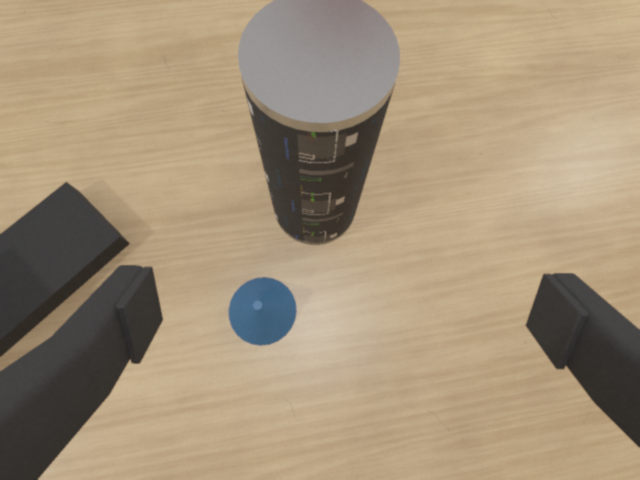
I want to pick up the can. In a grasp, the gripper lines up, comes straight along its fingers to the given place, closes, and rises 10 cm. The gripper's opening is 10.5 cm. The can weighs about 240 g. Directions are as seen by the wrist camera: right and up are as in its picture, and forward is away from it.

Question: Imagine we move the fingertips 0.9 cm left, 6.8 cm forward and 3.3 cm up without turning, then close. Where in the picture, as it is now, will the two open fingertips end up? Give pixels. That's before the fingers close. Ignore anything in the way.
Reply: [200, 200] and [431, 205]

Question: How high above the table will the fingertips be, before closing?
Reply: 7.3 cm

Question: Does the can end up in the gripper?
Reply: No.

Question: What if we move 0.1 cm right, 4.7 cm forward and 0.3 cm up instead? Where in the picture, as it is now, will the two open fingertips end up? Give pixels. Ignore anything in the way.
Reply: [210, 271] and [473, 275]

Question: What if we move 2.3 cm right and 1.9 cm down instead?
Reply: [240, 362] and [613, 367]

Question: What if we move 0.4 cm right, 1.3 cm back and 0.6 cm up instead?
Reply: [153, 278] and [578, 285]

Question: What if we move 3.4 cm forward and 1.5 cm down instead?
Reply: [196, 322] and [483, 327]

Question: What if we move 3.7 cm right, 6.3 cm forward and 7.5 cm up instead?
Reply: [301, 102] and [539, 108]

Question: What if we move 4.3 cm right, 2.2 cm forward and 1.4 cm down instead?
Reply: [314, 327] and [623, 332]

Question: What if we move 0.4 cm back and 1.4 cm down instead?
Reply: [152, 348] and [541, 353]
